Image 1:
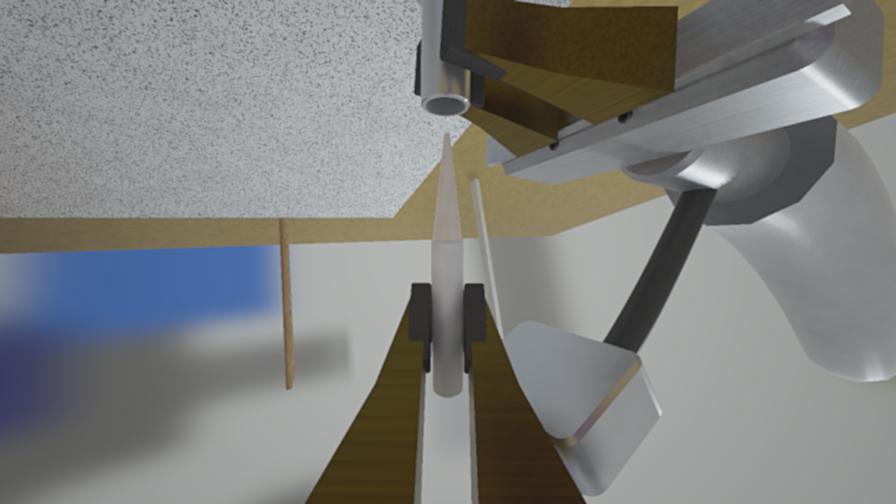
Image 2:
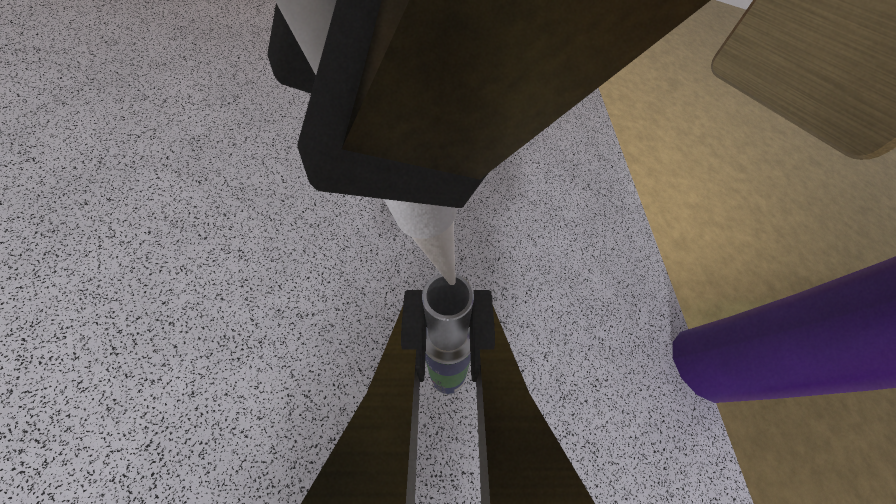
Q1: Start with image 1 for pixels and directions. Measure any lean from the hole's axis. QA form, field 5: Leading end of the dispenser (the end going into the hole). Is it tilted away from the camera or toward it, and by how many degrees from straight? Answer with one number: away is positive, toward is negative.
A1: -10°
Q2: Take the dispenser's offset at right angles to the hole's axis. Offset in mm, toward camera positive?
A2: 1.0 mm
